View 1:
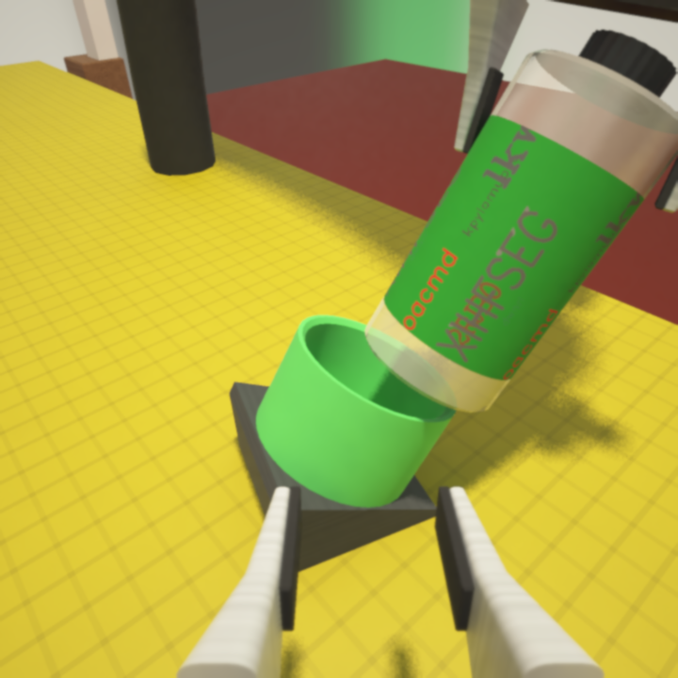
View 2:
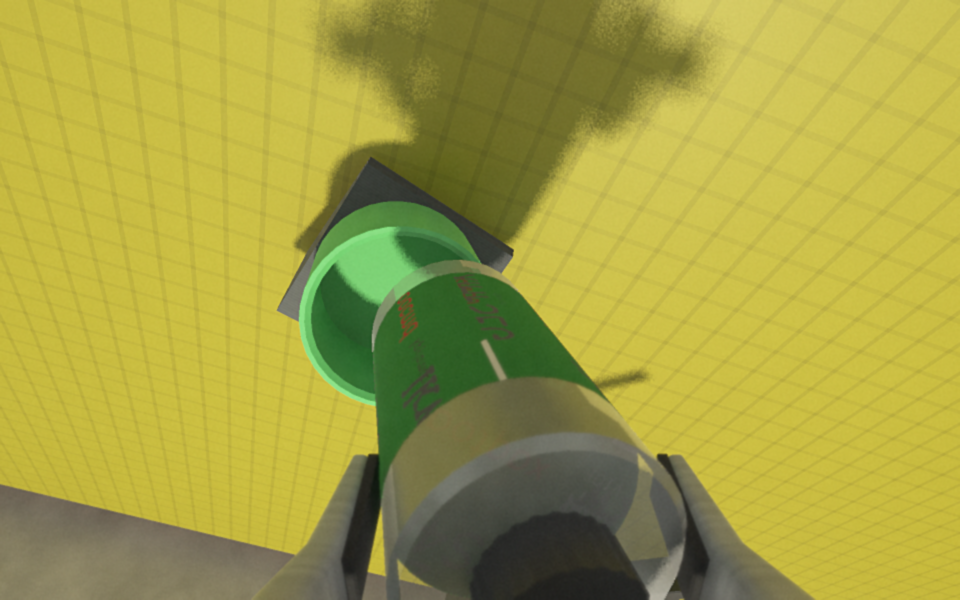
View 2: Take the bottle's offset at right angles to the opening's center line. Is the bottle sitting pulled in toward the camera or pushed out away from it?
Pushed out away from the camera, 4.0 mm.
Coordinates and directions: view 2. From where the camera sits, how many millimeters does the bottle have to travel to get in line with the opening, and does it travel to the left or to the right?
16.5 mm, to the left
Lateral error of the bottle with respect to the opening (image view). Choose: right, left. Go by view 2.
Right
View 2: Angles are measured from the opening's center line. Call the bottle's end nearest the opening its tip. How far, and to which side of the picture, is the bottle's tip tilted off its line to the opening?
1.7° to the left
